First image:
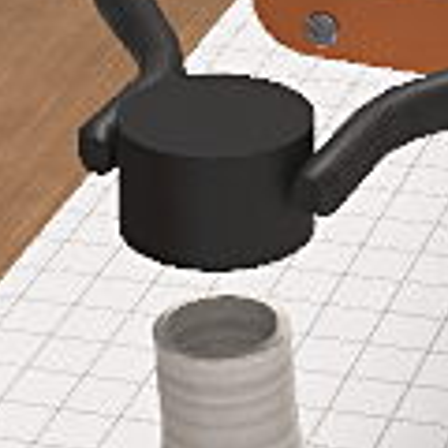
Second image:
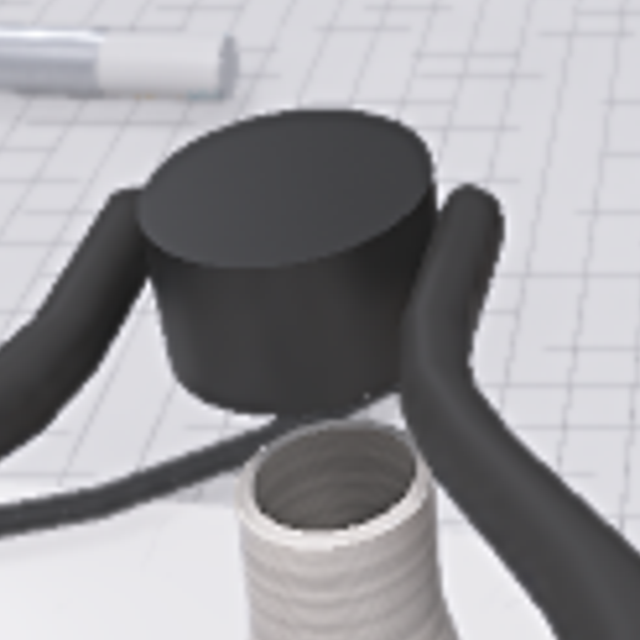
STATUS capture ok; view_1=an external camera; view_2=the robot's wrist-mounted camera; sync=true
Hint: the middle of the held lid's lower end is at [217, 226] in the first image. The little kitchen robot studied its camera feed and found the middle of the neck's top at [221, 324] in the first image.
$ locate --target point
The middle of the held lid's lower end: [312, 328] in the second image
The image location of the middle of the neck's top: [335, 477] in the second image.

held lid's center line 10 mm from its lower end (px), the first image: [215, 147]
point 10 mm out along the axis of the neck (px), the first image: [215, 249]
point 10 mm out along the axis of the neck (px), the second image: [326, 380]
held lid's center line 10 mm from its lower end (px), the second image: [295, 227]
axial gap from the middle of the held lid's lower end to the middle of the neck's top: 14.0 mm
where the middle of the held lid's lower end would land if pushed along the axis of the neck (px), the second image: [325, 464]
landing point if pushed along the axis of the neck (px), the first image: [225, 332]

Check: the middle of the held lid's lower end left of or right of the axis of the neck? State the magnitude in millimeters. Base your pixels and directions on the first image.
right, 0.4 mm

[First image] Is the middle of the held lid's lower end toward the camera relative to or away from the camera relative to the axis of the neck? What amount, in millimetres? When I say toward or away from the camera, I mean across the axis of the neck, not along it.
toward, 2.0 mm

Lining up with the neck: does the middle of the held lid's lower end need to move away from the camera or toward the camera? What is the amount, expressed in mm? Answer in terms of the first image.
away, 2.0 mm

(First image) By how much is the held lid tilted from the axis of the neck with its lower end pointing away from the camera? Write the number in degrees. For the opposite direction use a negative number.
-1.0

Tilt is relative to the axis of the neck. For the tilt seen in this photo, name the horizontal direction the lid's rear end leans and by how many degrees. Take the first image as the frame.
Right, 3.4°

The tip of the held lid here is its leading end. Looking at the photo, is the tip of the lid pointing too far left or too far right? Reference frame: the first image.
It's pointing too far left.

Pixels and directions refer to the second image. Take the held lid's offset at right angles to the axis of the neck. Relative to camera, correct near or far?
Near

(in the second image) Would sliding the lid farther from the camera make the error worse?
Yes
